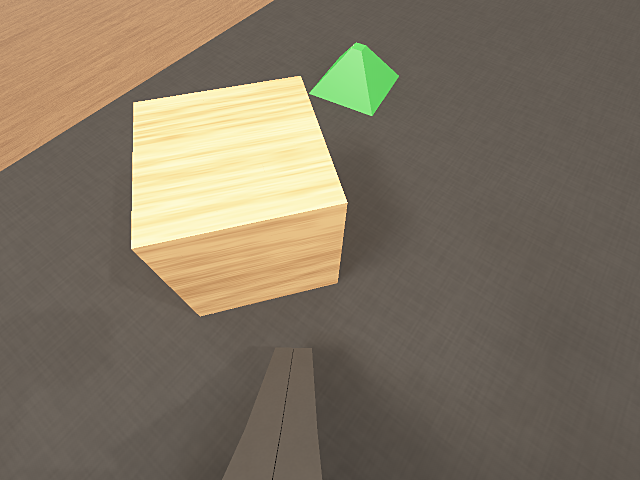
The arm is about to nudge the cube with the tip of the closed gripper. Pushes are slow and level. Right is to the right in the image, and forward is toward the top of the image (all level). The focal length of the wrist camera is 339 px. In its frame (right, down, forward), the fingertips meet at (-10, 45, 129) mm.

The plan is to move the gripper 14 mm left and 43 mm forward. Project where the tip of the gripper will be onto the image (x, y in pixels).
(265, 258)

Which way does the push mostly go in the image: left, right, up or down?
up

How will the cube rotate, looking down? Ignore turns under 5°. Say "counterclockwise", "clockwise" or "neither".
neither

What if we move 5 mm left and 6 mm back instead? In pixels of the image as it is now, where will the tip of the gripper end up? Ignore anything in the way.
(280, 375)

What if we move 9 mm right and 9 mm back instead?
(318, 383)
